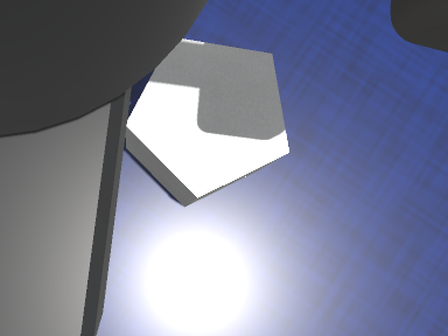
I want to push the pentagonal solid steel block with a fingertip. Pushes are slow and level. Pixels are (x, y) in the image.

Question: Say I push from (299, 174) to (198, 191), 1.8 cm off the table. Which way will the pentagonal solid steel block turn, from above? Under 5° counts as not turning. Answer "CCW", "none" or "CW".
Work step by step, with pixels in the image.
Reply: In the image, it goes mostly left.
The center of mass is at (202, 126).
The push's line passes below the center of mass.
Pushing left, below the center of mass, turns it clockwise.
Answer: CW
